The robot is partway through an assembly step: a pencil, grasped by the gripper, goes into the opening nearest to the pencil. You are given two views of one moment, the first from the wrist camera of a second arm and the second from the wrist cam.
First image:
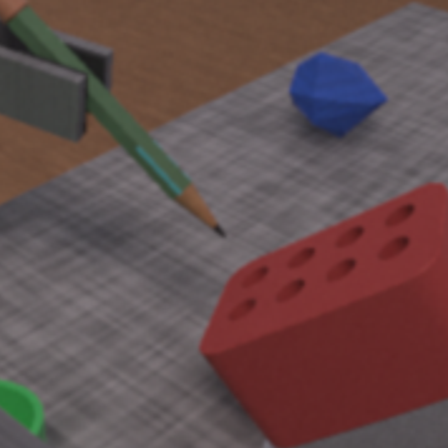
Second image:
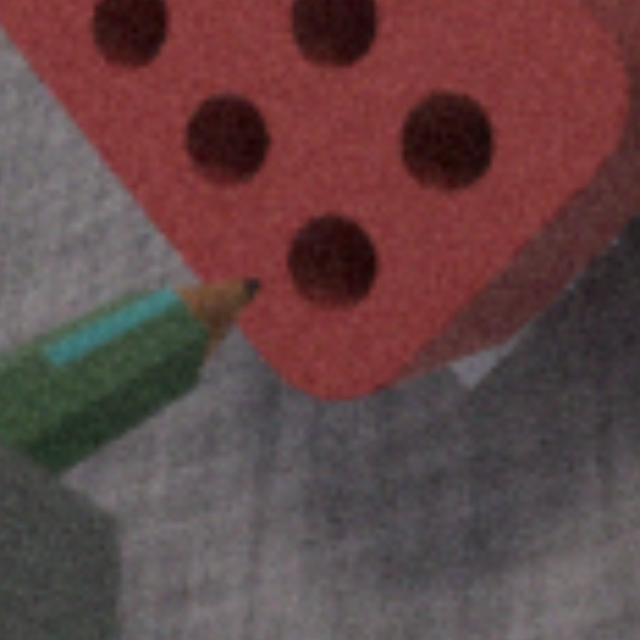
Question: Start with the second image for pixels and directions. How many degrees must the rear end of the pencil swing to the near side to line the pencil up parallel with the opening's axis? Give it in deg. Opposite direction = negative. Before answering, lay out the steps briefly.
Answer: Leading end at (256, 283)
30 mm back along its center line: (112, 366)
If it were straight, that would be at (82, 313)
The difference has a component of 17.6 px to the near side
At about 10.2 px/mm, that's 17.6 / 10.2 = 1.7 mm
Its rear end leans asin(1.7 / 30) = 3° that way, so its leading end points to the far side
=> -3
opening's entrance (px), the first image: (255, 277)
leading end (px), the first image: (225, 237)
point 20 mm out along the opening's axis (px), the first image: (222, 231)
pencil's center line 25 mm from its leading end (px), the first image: (174, 182)
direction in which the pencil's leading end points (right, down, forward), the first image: [0.68, 0.73, 0.05]
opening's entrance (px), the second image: (332, 263)
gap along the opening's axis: 17.7 mm
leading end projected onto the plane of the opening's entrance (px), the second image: (333, 269)
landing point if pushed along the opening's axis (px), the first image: (253, 277)
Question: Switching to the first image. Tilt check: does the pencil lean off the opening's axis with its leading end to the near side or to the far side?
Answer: near side
